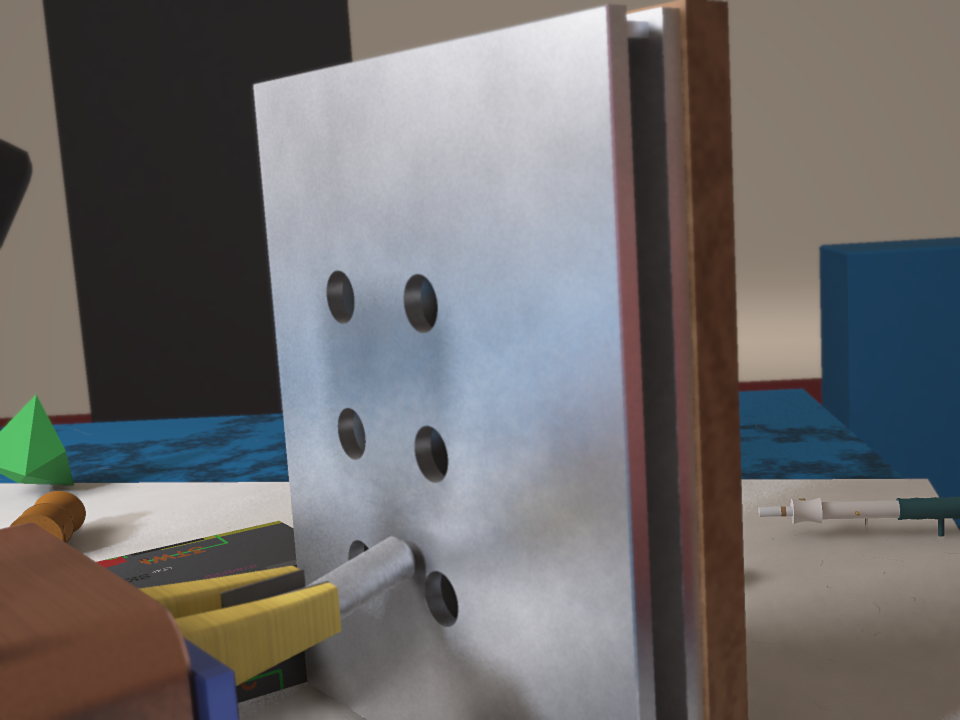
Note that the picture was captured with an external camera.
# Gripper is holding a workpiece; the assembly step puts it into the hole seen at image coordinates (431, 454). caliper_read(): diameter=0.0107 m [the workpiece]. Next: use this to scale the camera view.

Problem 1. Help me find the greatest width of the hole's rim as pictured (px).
58

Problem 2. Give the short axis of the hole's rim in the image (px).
32

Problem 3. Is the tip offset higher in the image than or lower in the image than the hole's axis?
Lower

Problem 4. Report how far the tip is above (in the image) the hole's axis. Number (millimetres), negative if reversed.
-20.9

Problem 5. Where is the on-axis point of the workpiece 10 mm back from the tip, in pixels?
(371, 574)

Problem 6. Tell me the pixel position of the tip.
(404, 554)

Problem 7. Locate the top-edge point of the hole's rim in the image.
(423, 426)

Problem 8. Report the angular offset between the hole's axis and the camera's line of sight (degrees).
57

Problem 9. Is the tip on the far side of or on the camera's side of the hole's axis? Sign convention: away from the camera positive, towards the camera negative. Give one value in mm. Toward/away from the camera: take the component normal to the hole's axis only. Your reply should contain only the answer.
18.4

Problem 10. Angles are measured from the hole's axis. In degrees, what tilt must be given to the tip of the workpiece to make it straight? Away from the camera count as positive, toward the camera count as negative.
+6°

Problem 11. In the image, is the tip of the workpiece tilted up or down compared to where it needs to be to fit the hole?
up

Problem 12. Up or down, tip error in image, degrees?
Up 14°

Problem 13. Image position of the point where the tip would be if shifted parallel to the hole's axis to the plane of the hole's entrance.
(412, 551)

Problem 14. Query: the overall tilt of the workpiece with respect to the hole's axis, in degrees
15
